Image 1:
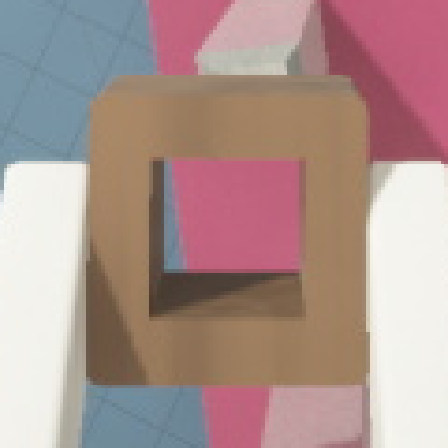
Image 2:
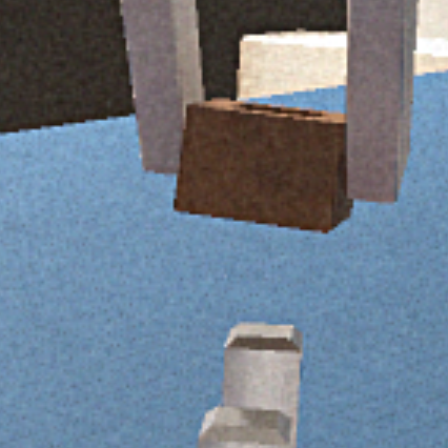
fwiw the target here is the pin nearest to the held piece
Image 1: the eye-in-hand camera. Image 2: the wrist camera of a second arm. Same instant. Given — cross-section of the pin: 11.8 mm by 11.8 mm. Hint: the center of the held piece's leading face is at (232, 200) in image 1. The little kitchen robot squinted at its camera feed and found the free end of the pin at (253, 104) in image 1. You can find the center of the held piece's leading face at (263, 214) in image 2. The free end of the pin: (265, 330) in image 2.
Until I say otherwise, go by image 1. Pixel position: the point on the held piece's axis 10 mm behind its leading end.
(229, 223)

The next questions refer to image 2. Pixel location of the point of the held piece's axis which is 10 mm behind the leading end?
(273, 150)

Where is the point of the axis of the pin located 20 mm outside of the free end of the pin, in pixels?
(273, 208)

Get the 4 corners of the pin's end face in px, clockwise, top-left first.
(240, 322), (292, 325), (290, 338), (237, 335)

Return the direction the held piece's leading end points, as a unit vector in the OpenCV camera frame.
[-0.09, 0.97, 0.24]

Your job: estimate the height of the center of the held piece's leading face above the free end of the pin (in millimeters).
19.9 mm

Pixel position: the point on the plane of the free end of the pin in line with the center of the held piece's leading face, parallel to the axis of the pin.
(256, 337)

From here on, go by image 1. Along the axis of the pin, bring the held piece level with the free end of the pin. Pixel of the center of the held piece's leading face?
(249, 150)

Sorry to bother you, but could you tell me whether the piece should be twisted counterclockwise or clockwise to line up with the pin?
Counterclockwise

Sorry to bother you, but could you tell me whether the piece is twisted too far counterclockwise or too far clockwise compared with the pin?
Clockwise

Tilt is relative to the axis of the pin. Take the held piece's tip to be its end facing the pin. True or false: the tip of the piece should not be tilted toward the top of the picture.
False

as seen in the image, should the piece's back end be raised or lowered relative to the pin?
it should be lowered.

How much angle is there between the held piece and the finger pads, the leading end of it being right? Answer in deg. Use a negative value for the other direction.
0

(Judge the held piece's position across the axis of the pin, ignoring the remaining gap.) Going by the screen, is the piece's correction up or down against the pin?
The correction is up on the screen.

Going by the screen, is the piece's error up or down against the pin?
The error is down on the screen.

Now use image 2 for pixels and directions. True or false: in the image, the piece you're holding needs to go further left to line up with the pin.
False
